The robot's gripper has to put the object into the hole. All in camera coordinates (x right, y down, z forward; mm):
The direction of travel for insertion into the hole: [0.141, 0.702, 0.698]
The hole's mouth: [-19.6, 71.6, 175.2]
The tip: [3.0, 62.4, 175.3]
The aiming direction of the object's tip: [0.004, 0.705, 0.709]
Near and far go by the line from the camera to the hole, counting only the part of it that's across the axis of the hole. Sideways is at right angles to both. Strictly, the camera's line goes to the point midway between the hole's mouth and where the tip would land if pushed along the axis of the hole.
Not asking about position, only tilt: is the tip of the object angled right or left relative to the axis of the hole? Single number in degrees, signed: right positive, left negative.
-7
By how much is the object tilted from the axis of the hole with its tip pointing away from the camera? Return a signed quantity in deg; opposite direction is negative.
+3
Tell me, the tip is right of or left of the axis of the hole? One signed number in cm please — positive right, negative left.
+2.40
